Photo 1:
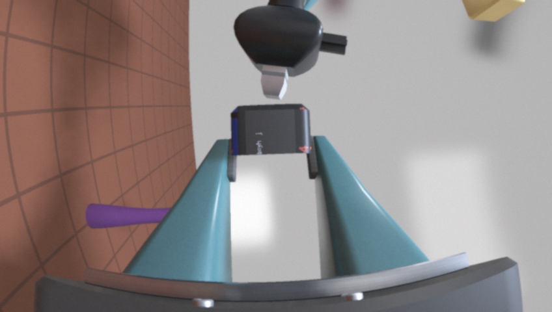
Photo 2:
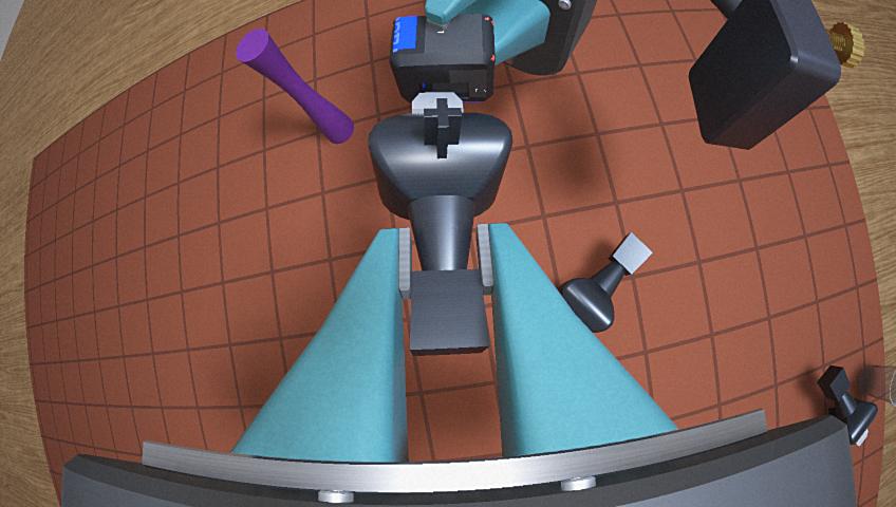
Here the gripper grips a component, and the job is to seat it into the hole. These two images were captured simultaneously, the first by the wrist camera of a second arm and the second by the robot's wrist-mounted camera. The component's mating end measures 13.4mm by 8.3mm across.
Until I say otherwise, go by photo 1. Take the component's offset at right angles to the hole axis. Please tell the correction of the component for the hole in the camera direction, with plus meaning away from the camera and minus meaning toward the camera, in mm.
-1.6 mm

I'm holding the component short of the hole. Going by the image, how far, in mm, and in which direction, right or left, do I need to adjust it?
5.0 mm, left

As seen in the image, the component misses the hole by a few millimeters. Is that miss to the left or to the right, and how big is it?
To the right, 5.0 mm

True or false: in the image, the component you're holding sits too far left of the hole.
False

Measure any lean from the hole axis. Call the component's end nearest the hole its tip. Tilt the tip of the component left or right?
Right

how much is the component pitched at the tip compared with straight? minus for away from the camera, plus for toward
-4°
